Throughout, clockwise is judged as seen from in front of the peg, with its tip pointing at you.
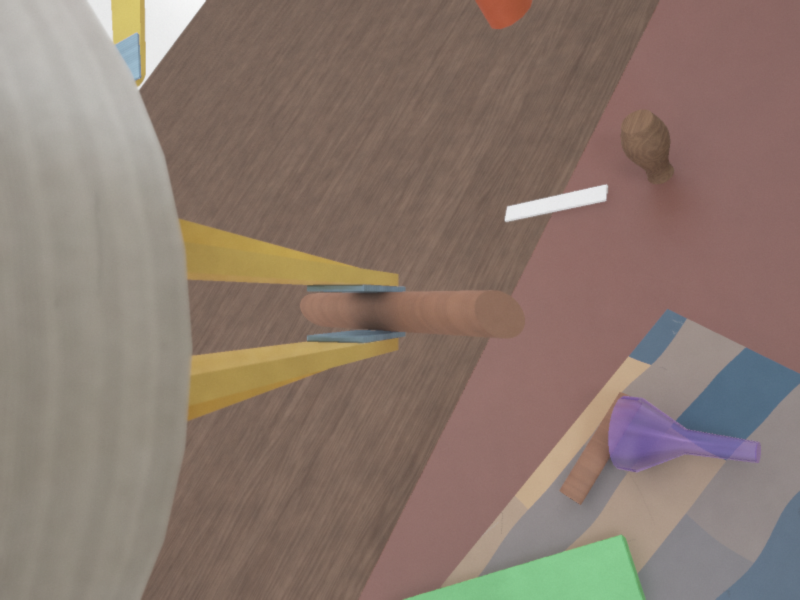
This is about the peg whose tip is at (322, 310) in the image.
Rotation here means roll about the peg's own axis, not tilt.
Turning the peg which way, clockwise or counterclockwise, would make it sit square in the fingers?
Clockwise
